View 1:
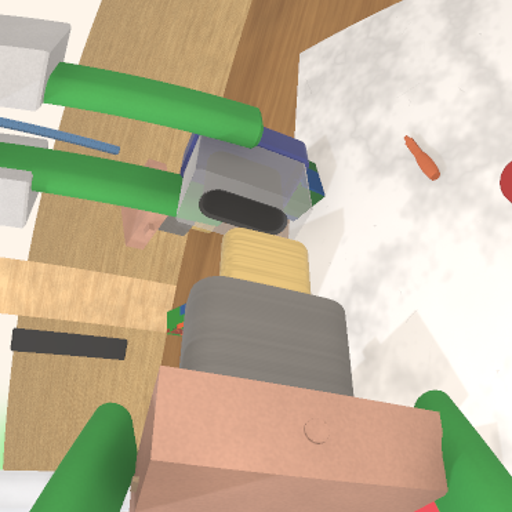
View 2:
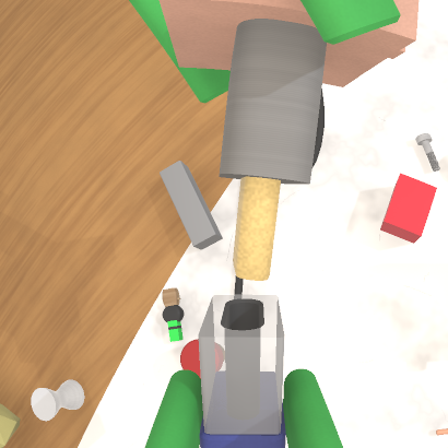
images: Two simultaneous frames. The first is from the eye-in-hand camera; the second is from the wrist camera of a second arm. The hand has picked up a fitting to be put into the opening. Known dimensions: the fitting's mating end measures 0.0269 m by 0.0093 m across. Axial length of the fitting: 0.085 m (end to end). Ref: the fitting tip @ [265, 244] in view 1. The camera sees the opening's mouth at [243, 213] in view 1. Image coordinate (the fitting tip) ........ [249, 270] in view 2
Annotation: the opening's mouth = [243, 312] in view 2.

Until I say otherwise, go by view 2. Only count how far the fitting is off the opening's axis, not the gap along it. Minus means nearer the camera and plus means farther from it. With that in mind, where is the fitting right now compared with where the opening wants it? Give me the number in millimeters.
+7.9 mm
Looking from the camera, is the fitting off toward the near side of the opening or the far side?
Far side
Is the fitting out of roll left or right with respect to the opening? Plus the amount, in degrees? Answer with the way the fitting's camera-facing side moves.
right, 6 degrees
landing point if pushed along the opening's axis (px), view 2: [249, 304]
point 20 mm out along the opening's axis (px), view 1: [243, 252]
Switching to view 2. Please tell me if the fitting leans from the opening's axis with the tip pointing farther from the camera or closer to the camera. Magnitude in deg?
closer, 1 degree
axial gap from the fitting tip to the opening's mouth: 10.4 mm
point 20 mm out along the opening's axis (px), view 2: [242, 242]
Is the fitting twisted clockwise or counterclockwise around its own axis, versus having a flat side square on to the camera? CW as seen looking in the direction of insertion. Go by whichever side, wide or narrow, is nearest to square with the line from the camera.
counterclockwise
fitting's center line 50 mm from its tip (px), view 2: [268, 101]
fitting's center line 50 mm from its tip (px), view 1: [266, 385]
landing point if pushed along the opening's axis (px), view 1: [264, 224]
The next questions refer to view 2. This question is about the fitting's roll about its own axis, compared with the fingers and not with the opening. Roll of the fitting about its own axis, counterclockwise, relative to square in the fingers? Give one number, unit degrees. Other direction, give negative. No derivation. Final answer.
-20
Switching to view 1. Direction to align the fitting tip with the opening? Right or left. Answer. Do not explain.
left
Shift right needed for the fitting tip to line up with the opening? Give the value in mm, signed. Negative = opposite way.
-6.5
